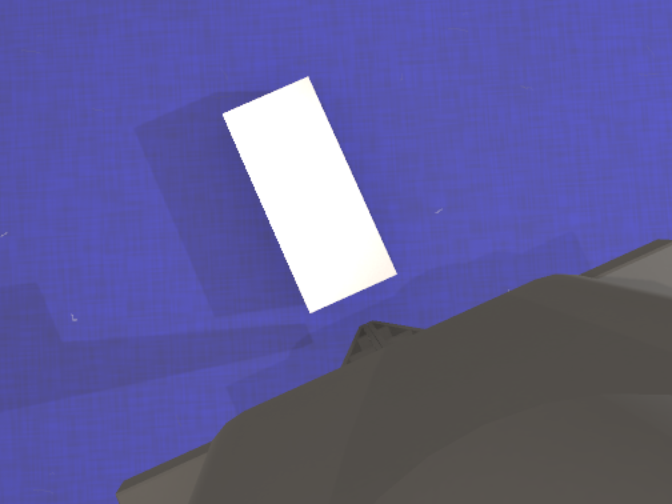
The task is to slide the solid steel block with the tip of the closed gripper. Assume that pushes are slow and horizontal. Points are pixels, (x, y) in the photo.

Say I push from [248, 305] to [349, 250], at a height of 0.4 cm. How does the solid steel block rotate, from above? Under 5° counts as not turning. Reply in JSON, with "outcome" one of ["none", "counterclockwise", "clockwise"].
{"outcome": "counterclockwise"}
